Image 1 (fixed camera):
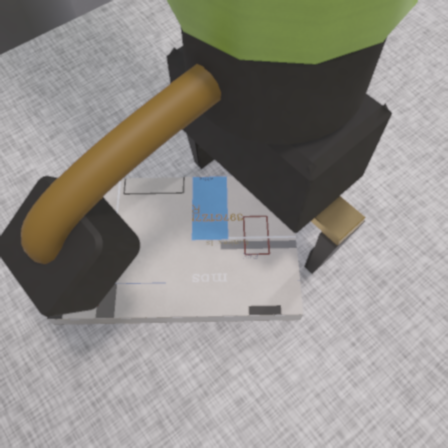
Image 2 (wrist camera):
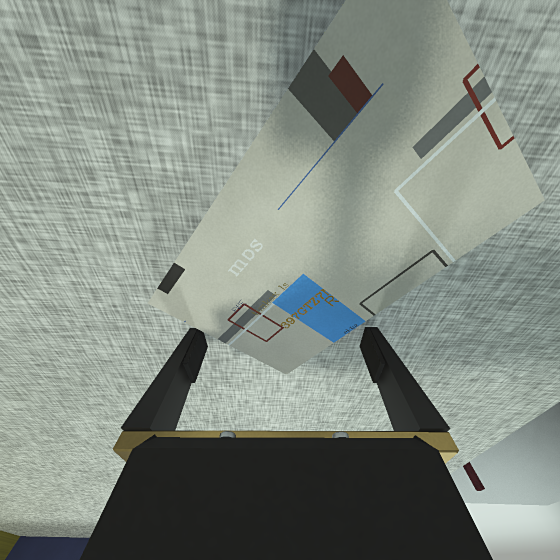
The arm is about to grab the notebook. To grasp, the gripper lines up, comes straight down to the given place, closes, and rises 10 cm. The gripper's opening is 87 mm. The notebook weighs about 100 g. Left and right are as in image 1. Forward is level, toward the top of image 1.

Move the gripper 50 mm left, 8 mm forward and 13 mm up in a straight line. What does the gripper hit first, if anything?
The notebook
